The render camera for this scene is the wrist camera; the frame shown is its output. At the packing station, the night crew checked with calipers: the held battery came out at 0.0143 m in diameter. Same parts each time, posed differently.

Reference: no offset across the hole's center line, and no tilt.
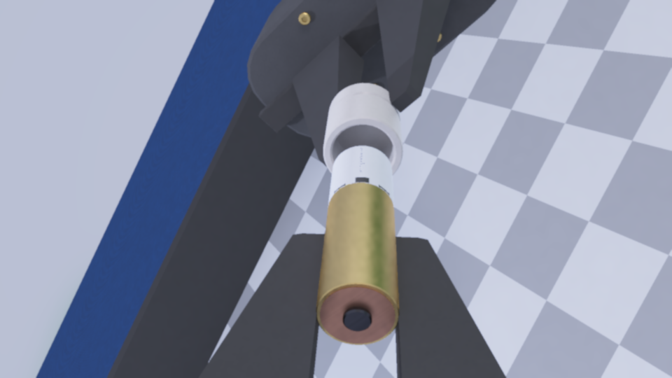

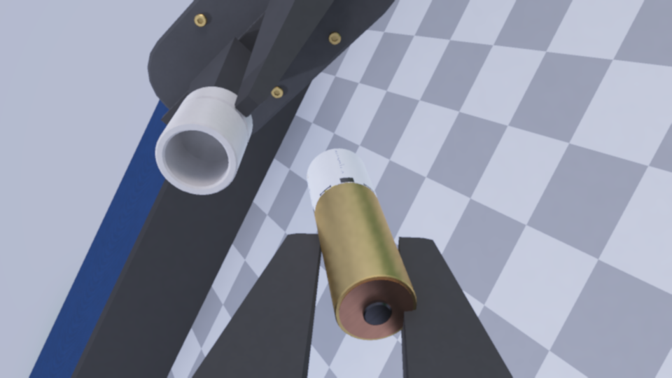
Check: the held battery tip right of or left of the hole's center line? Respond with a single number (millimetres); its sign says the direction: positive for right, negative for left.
+33

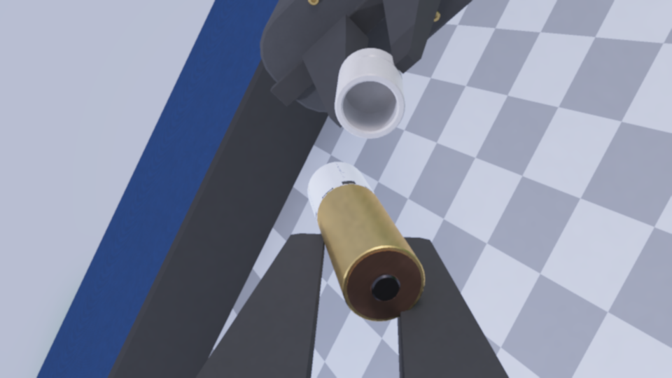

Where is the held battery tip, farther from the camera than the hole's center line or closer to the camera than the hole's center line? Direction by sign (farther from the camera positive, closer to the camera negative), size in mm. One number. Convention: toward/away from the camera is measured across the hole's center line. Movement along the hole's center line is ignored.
+7

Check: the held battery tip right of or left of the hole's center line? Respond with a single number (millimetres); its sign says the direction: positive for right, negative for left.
-7

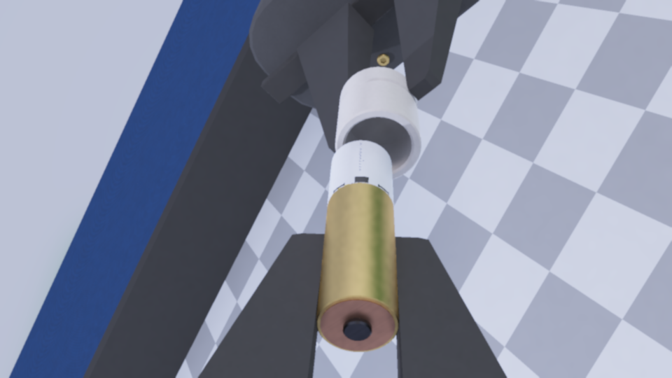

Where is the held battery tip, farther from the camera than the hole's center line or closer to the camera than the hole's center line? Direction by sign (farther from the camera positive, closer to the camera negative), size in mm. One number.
+5

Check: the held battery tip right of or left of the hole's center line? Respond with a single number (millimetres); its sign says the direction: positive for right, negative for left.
-4

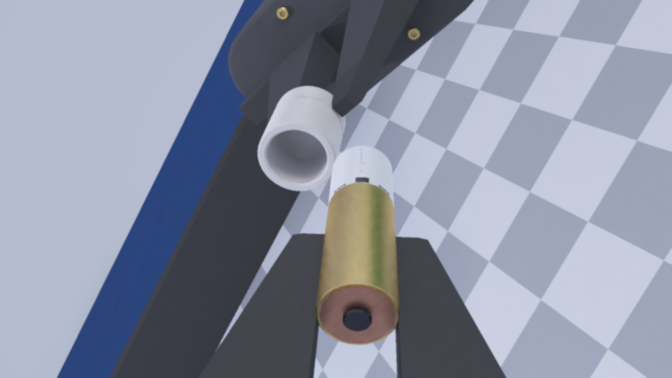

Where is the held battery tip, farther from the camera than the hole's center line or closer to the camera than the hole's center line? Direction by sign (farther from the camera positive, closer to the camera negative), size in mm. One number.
-5

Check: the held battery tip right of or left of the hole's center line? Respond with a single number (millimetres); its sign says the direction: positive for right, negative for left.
+17

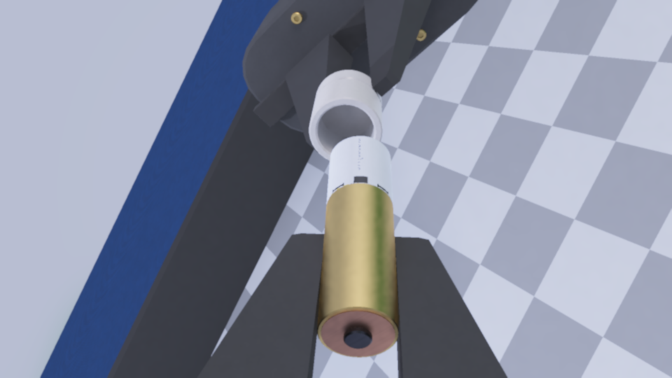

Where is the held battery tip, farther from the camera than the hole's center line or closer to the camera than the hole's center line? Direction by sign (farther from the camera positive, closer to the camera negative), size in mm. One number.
-4

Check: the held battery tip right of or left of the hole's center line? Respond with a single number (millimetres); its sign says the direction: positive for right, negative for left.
+4

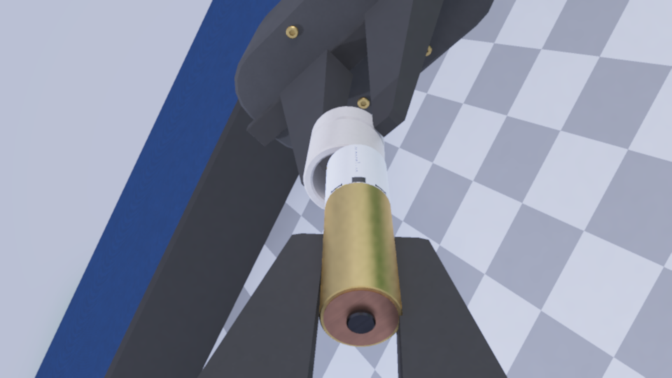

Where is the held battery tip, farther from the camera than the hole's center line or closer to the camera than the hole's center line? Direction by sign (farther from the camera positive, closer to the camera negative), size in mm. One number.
-5

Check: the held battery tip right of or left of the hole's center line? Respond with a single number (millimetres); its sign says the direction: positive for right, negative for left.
+3

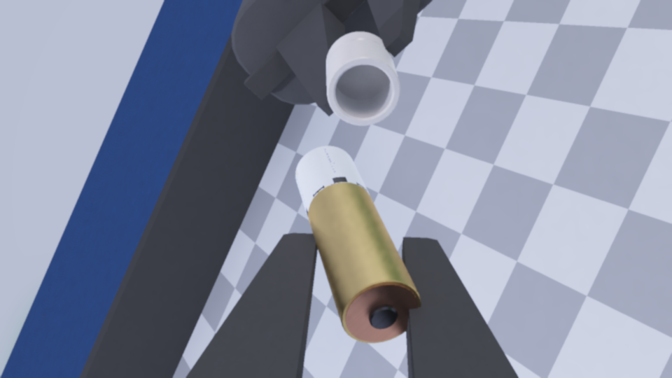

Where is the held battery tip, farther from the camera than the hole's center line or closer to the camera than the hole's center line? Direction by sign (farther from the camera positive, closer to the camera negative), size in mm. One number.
+7

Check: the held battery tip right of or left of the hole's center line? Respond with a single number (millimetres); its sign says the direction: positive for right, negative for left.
-12
